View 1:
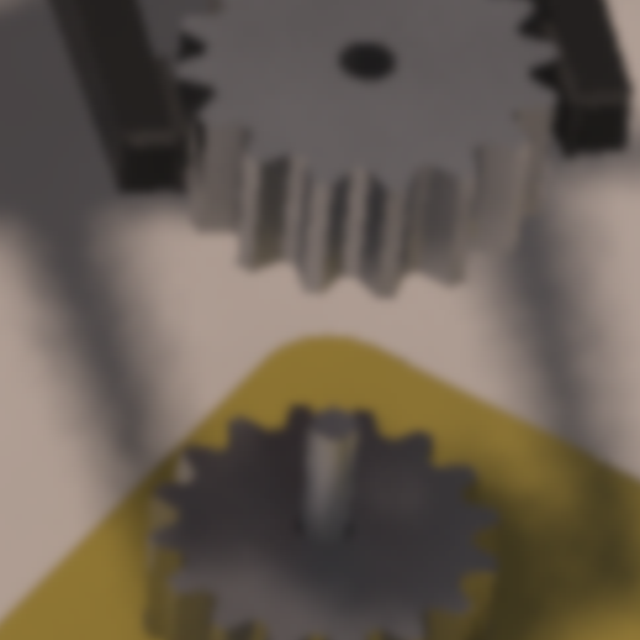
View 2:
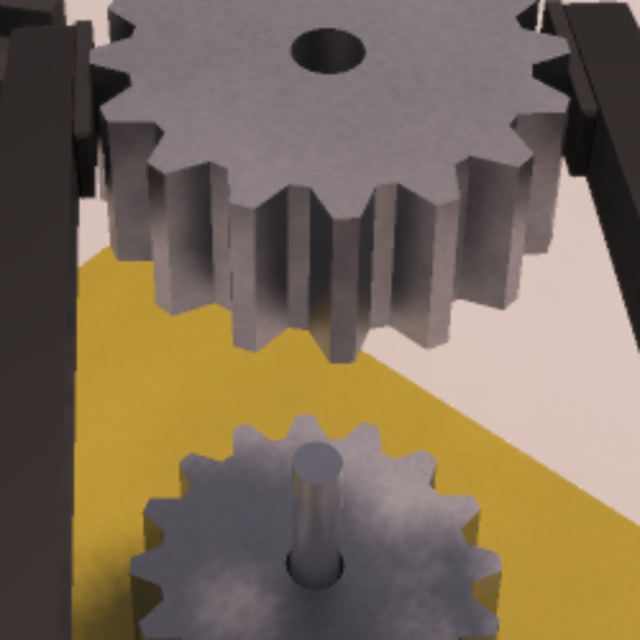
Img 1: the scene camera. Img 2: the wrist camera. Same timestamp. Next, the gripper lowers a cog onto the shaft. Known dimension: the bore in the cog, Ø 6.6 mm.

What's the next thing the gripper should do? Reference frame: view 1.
It's lined up and straight, so guide it straight on.
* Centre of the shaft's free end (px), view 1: (334, 423)
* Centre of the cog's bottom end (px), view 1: (356, 170)
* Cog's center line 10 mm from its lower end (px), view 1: (363, 104)
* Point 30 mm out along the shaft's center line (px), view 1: (351, 238)
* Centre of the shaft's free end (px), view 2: (317, 462)
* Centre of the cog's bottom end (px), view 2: (325, 188)
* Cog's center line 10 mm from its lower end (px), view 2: (326, 106)
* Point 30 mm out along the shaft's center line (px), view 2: (322, 262)
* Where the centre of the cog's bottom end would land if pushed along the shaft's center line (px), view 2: (318, 465)
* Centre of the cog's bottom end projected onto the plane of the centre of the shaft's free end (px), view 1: (333, 421)
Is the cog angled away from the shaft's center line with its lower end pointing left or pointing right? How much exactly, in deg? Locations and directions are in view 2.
0 degrees
